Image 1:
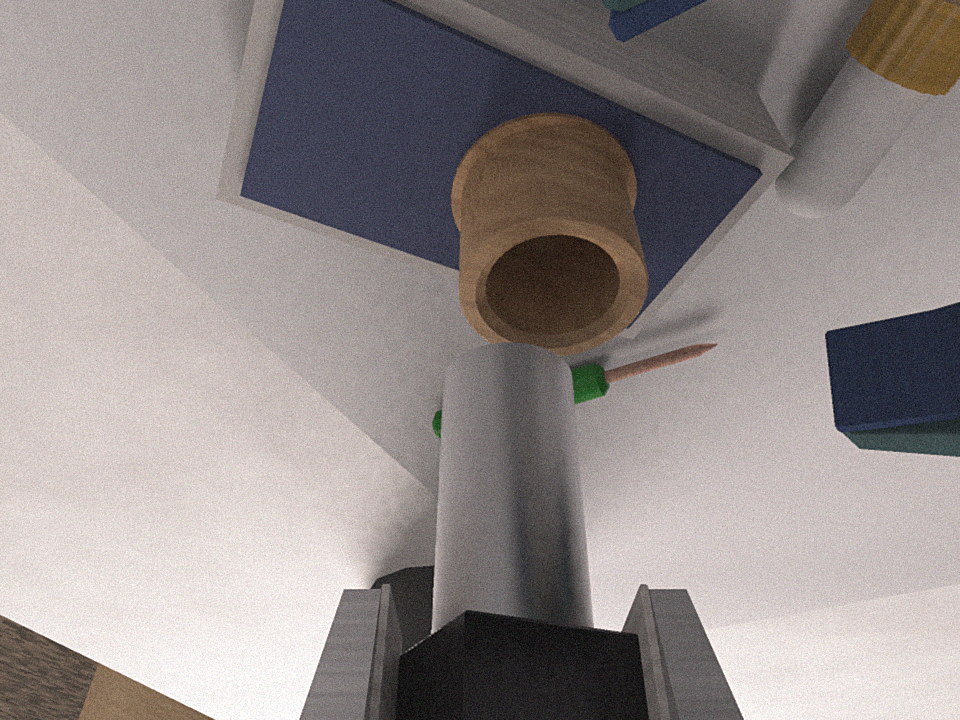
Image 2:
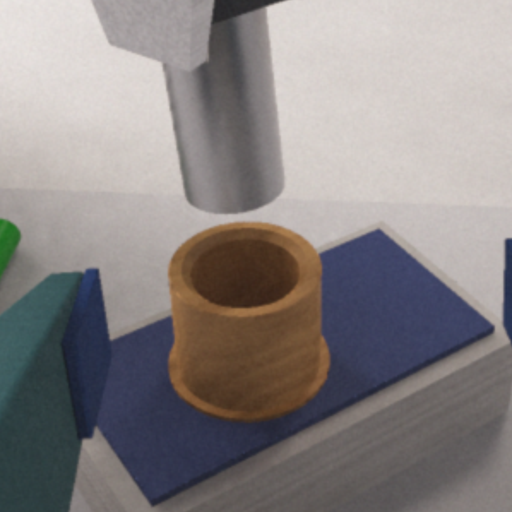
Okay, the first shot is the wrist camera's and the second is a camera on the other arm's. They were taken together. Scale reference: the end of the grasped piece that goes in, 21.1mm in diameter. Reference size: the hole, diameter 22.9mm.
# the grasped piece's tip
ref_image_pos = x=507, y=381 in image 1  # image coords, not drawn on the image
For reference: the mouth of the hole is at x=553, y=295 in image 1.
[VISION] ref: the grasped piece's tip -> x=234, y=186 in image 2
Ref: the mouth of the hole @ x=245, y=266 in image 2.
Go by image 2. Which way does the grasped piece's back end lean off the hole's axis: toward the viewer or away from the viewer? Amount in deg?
away, 4 degrees
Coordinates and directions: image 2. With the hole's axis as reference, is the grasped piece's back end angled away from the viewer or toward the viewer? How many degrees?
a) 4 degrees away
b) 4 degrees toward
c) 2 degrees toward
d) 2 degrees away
a
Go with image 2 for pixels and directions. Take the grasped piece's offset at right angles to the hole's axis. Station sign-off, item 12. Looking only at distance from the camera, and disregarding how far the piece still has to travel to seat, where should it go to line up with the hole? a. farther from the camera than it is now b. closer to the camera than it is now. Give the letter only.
b
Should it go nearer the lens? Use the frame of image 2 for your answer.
Yes
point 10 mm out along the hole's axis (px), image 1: x=557, y=338
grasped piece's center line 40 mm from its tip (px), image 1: x=512, y=635
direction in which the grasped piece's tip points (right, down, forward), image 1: [0.01, -0.80, 0.59]
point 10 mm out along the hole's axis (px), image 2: x=243, y=228
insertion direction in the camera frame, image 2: [-0.03, 0.78, 0.62]
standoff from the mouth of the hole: 13 mm
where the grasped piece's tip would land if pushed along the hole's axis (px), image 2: x=237, y=235
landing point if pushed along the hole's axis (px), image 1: x=505, y=326
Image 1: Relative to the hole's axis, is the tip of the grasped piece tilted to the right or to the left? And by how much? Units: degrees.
right, 1 degree
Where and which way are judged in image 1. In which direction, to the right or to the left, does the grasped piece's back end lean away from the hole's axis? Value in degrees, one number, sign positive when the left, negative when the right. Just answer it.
1
